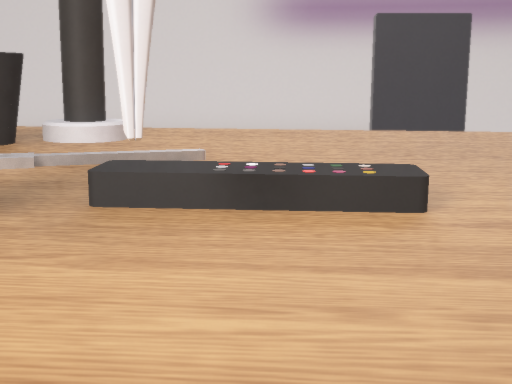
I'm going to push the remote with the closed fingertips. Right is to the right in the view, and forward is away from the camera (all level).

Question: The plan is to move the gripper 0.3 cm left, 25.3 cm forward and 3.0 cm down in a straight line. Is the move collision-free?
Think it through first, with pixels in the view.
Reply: Path of the gripper's tip: (133, 137) to (189, 144)
Height above the table: 4.4 cm to 1.4 cm
Nothing is in the way.
Answer: Yes
